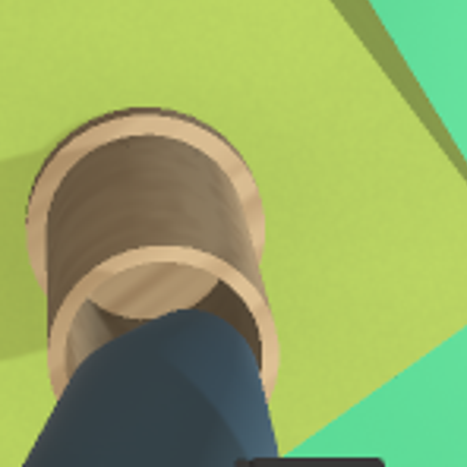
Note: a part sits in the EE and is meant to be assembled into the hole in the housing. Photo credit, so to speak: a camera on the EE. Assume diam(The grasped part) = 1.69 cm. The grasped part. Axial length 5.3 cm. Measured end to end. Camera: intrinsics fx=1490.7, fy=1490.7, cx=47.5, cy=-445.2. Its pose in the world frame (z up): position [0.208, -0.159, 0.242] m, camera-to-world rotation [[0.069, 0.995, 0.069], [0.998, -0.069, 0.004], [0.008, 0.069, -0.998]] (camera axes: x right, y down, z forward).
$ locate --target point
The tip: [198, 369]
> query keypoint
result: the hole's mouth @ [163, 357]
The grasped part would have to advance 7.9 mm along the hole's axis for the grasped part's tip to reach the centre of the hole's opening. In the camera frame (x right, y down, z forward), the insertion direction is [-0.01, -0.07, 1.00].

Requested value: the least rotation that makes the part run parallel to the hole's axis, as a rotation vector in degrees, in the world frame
[-19, 2, 0]

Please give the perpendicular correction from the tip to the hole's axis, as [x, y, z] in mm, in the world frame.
[3.8, -2.4, 0.0]

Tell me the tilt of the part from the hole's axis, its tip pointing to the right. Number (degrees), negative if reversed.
19.1

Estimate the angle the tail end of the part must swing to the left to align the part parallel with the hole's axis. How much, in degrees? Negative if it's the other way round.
-19.1

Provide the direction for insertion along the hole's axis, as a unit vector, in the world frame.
[0.00, 0.00, -1.00]

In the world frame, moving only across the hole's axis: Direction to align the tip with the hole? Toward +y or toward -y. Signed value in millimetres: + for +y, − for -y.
-2.4

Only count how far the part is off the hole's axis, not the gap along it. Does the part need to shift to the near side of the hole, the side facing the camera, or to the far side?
far

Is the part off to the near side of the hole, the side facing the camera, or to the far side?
near
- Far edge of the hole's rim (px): [178, 450]
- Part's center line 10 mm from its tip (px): [167, 445]
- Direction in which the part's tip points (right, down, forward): [0.33, -0.05, 0.94]
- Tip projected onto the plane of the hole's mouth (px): [188, 313]
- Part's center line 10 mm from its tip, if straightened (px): [213, 452]
